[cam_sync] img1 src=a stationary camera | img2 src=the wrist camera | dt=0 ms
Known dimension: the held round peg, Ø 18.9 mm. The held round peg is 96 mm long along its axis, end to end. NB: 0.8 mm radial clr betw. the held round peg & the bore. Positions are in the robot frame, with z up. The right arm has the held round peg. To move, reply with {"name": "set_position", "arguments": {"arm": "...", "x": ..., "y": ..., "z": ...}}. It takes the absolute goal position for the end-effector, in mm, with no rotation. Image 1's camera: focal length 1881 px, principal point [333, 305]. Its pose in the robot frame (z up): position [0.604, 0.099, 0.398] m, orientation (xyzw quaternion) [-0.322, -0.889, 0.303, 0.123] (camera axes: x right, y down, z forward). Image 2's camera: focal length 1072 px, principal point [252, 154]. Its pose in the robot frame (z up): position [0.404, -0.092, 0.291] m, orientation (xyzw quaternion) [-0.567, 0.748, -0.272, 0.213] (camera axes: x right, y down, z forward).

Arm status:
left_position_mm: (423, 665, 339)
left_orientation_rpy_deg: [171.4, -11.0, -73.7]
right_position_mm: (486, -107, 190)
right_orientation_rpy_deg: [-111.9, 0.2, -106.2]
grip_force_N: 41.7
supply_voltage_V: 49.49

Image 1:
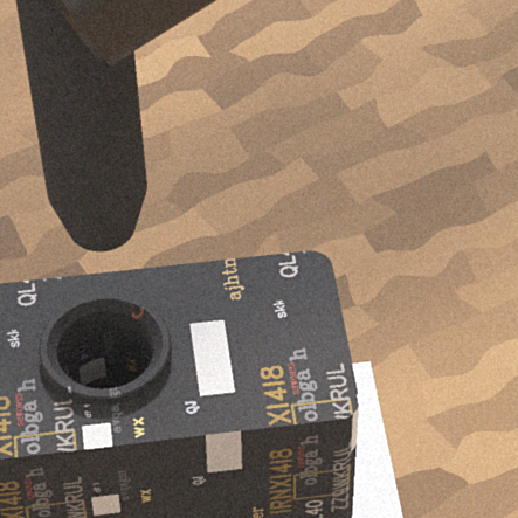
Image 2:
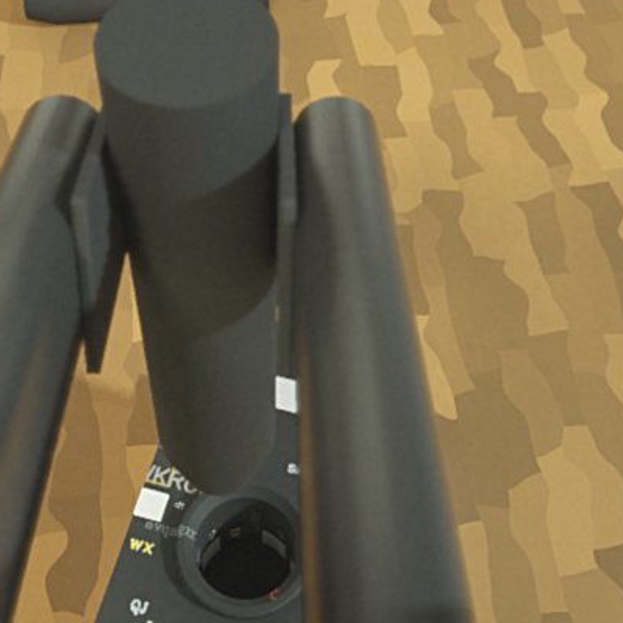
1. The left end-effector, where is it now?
(423, 665, 339)
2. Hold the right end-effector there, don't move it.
{"name": "set_position", "arguments": {"arm": "right", "x": 486, "y": -107, "z": 190}}
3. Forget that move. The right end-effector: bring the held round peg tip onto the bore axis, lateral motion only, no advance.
{"name": "set_position", "arguments": {"arm": "right", "x": 486, "y": -111, "z": 190}}
